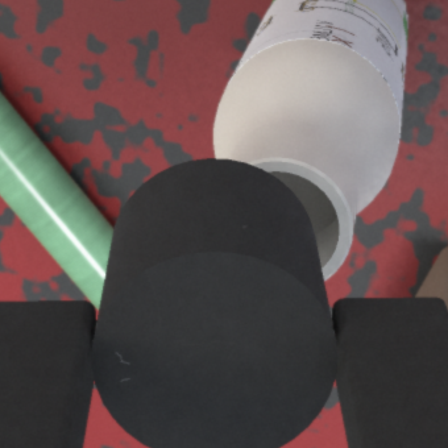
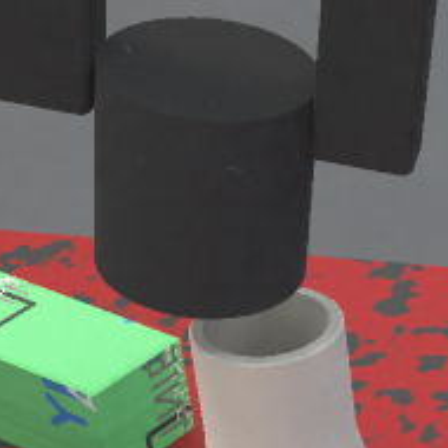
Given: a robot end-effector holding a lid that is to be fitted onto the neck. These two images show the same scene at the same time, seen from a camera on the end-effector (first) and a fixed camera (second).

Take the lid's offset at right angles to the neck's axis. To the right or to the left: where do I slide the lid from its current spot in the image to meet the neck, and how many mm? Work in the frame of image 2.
To the right, 6.1 mm
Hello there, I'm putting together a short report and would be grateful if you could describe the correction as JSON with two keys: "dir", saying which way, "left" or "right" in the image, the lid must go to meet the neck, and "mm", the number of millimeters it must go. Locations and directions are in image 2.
{"dir": "right", "mm": 6.1}
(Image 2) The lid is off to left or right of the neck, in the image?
Left
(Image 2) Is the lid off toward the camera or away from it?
away
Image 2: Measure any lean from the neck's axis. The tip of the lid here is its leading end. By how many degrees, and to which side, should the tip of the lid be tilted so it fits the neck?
9° to the right
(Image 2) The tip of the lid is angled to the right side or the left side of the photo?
It is angled to the left side.
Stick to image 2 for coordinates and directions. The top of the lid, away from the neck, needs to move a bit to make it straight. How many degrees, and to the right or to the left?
9° to the left
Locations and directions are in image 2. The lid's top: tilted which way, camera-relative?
Toward the camera.
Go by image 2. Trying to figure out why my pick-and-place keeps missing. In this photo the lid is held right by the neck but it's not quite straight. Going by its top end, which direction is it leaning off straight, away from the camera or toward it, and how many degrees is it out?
Toward the camera, 3°
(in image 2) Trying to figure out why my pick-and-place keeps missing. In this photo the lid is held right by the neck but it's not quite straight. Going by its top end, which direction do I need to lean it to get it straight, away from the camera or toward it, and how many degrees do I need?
Away from the camera, 3°
